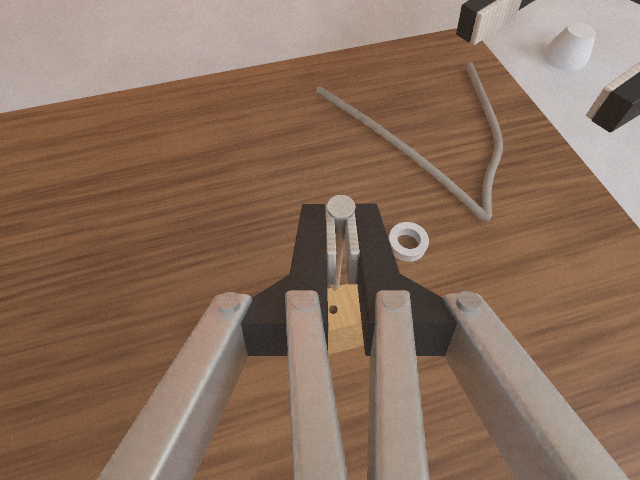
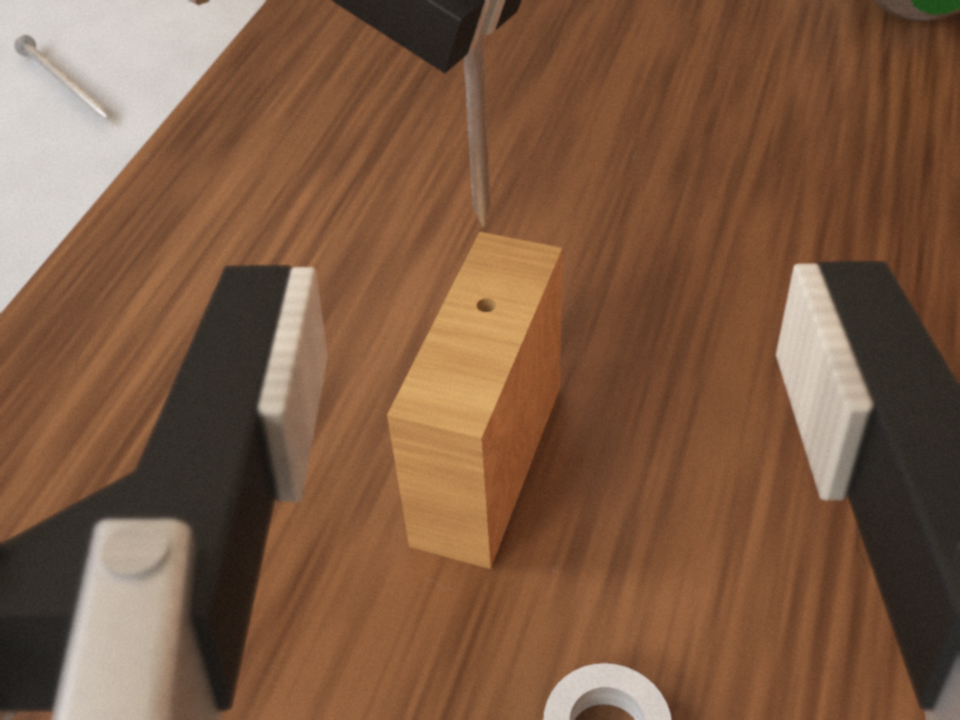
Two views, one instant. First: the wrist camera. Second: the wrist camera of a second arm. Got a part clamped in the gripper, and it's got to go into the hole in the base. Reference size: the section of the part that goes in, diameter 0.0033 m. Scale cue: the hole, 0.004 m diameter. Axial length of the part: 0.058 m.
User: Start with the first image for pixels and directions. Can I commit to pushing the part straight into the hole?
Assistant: Yes. It's lined up and straight, so push it straight in.
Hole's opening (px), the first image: (333, 309)
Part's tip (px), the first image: (334, 290)
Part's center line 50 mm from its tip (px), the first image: (340, 222)
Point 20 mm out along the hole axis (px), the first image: (334, 292)
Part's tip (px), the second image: (482, 225)
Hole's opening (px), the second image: (486, 305)
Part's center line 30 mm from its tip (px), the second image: (475, 92)
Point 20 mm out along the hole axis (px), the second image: (482, 231)
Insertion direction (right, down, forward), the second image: [0.04, 0.67, 0.74]
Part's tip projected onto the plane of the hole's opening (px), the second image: (487, 305)
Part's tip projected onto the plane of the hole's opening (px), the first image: (333, 309)
